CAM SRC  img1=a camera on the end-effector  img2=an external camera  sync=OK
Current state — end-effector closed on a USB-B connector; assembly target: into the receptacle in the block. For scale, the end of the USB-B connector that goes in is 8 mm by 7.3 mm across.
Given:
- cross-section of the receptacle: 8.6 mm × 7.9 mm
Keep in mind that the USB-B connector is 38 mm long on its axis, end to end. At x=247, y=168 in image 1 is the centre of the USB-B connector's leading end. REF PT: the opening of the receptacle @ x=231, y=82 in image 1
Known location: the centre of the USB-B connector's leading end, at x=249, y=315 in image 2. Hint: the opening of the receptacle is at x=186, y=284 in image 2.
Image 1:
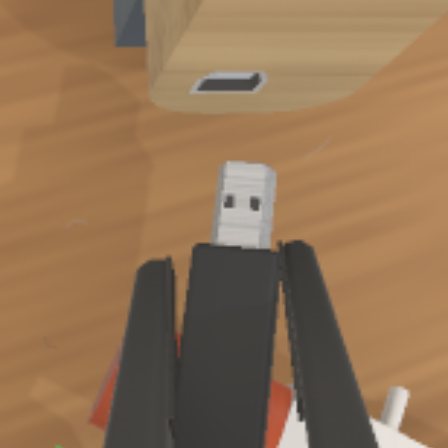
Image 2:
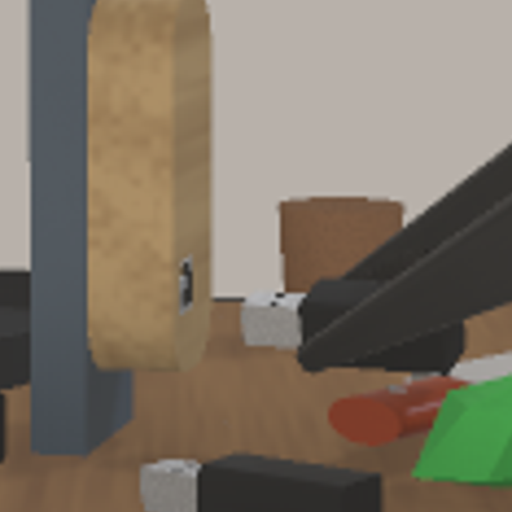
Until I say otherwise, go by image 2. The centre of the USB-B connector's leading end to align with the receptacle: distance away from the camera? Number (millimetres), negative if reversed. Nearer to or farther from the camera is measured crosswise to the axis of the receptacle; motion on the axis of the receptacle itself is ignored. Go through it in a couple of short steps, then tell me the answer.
Image 2: leading end at x=249, y=315, receptacle at x=186, y=284
Image 1: leading end at x=247, y=168, receptacle at x=231, y=82
Let g be the gap along the axis, d the offset away from image 2's camera, and s the offset downward in image 2
s ≈ 5.2 mm
In image 2 it looks 11.5 mm out along the axis: 0.97 g + 0.22 d = 11.5
In image 1 it looks 1.3 mm across the axis (right is positive): 0.91 d - 0.42 s = 1.3
Solving: g = 11.0 mm, d = 3.8 mm
So: -3.8
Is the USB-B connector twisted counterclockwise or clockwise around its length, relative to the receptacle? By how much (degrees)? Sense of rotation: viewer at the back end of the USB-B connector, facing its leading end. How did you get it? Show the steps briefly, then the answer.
Across its leading end, its midline runs from x=247, y=297 to x=252, y=334
Matched to the receptacle, that would run from x=249, y=295 to x=249, y=336
So it's rolled about 17° counterclockwise
So: 17° counterclockwise
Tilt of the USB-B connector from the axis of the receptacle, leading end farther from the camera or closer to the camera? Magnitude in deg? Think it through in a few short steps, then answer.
If it were straight, the USB-B connector would be seen about 78° from end-on
It's seen about 67° from end-on
Its back end leans 78 - 67 = 11° closer to the camera, so its leading end points farther from the camera
So: 11° farther
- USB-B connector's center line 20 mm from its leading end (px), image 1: x=231, y=316
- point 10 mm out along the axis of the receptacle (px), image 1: x=237, y=152
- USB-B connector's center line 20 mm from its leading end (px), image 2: x=354, y=323
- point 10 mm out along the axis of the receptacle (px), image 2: x=241, y=286
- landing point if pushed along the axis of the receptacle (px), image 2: x=190, y=313
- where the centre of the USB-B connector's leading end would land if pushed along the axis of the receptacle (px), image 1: x=241, y=93
